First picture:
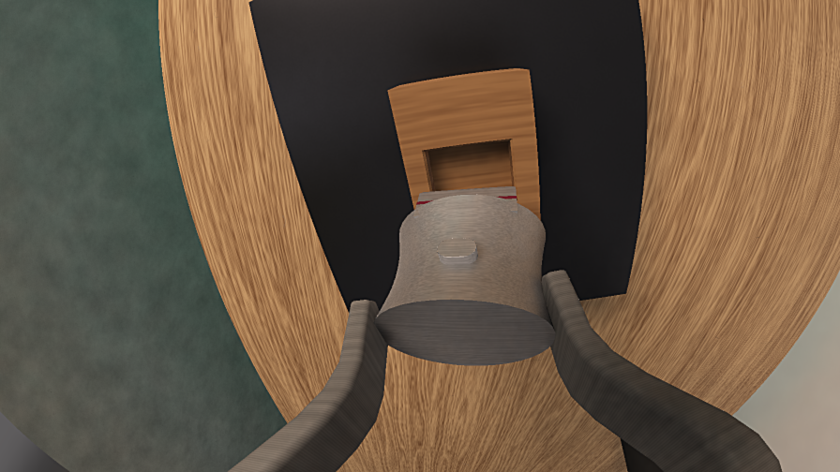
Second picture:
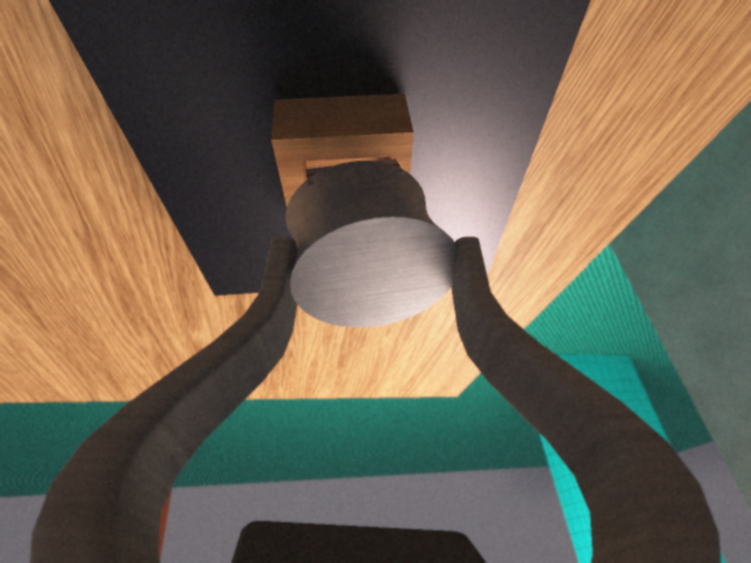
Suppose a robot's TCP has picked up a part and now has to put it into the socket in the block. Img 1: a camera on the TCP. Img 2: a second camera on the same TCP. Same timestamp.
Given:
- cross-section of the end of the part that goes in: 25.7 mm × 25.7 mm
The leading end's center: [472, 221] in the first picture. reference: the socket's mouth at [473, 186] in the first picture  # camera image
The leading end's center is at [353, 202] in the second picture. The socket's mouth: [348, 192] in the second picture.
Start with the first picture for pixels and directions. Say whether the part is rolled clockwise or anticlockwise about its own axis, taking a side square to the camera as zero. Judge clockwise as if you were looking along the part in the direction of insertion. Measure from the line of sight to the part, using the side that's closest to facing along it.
Anticlockwise
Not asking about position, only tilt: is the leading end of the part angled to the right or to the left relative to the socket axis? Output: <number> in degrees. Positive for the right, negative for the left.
5
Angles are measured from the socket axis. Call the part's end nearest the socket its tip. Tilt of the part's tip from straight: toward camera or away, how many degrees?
Toward, 16°
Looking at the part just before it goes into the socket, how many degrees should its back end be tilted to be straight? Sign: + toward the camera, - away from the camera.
+16°
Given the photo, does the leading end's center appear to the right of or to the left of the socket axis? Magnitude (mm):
Left, 0.8 mm
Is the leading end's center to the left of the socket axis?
Yes
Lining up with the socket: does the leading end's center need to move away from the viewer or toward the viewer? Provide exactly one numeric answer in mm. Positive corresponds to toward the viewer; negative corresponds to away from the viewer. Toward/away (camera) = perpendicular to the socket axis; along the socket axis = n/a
6.7
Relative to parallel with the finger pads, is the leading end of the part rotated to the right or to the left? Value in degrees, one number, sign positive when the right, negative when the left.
11
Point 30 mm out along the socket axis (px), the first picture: [476, 233]
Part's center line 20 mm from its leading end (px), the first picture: [468, 277]
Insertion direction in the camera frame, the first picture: [0.12, -0.51, 0.85]
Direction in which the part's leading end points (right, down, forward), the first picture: [0.17, -0.72, 0.67]
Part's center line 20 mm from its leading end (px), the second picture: [365, 237]
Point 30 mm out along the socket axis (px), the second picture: [354, 264]
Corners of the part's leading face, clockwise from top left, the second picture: [307, 168], [392, 159], [393, 230], [318, 241]
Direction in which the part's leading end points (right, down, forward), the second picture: [-0.19, -0.62, 0.76]
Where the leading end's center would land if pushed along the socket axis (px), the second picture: [351, 176]
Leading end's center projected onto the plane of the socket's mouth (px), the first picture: [471, 205]
